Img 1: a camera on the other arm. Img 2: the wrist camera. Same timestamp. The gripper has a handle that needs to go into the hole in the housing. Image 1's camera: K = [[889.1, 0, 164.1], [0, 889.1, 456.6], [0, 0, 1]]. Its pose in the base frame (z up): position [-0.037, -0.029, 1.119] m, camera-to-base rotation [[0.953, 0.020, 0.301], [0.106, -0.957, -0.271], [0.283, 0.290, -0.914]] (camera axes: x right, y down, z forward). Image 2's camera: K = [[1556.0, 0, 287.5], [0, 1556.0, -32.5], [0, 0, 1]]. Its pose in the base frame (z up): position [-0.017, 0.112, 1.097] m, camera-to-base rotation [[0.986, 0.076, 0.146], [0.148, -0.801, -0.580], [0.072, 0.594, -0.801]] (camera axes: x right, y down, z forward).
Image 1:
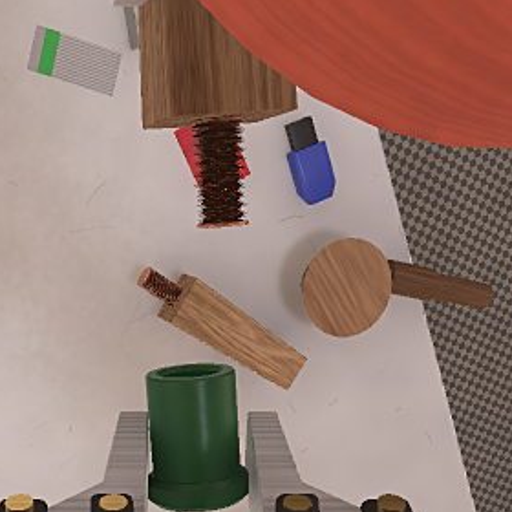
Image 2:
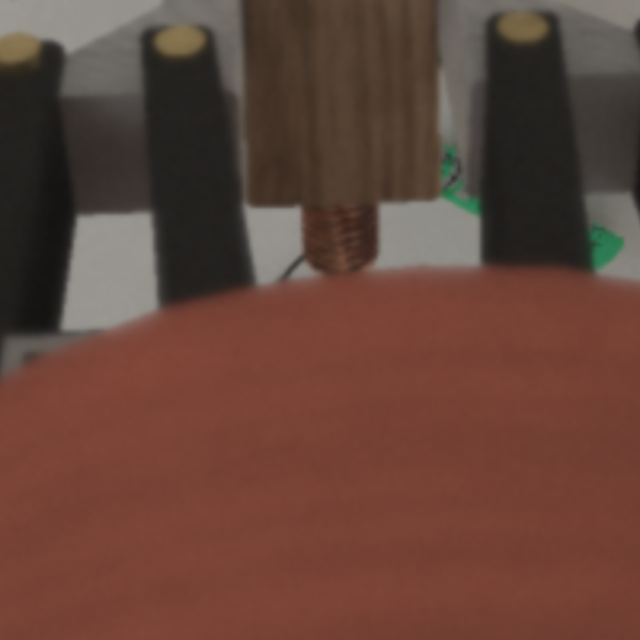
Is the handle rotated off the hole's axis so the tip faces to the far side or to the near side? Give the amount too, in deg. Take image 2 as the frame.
0.0°

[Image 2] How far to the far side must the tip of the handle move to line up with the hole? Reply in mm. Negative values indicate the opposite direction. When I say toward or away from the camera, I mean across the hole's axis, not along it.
-1.6

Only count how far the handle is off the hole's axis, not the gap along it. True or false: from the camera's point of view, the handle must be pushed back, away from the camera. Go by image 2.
False

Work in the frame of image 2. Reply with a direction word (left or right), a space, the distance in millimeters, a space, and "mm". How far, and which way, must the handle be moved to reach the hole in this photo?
left 8.5 mm

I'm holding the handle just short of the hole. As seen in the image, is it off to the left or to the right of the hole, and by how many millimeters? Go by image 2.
To the right, 8.5 mm
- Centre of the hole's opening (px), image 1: (189, 371)
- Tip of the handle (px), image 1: (222, 226)
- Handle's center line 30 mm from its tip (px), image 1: (212, 49)
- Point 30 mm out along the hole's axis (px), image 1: (178, 205)
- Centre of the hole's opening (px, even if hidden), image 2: (280, 402)
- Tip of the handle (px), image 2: (340, 253)
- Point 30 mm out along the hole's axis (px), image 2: (272, 239)
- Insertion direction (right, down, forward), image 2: [0.03, 0.83, 0.55]
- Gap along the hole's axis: 25.7 mm
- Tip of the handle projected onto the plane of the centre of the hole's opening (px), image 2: (342, 391)
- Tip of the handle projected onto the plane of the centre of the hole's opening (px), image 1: (230, 364)
